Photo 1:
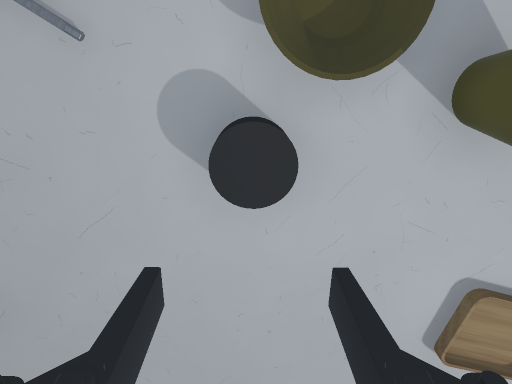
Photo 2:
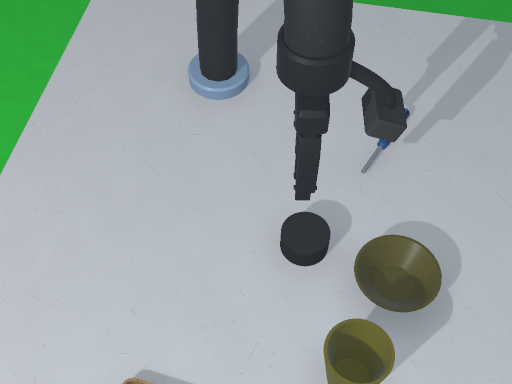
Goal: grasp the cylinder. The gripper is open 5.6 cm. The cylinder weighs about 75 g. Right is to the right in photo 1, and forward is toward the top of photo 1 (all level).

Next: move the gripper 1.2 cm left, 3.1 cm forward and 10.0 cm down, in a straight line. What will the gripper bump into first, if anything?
Nothing

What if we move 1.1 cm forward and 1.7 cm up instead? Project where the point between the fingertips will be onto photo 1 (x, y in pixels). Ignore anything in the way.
(246, 292)

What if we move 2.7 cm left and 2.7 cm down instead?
(181, 247)

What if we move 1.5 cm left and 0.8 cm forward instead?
(200, 267)

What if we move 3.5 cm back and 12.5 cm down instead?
(248, 222)

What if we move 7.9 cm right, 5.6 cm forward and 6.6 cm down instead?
(411, 101)

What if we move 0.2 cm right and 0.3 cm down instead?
(251, 281)

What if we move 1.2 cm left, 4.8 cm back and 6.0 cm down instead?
(227, 292)

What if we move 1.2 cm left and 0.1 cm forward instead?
(209, 286)
